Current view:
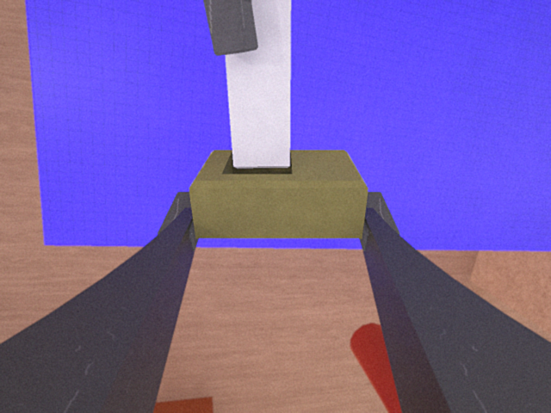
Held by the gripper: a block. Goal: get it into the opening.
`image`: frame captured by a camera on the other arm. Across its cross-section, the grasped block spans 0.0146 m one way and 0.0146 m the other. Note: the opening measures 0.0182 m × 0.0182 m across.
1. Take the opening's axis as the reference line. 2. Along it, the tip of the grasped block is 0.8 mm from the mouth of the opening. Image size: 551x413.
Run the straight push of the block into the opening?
Yes. It's lined up and straight, so slide it straight in.

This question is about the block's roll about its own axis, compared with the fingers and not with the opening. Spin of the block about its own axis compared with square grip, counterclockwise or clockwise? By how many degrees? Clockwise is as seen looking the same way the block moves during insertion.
counterclockwise, 16 degrees
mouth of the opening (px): [259, 162]
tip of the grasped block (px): [263, 159]
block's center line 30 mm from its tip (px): [259, 41]
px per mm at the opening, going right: 3.5
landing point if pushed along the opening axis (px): [263, 162]
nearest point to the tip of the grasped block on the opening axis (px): [259, 159]
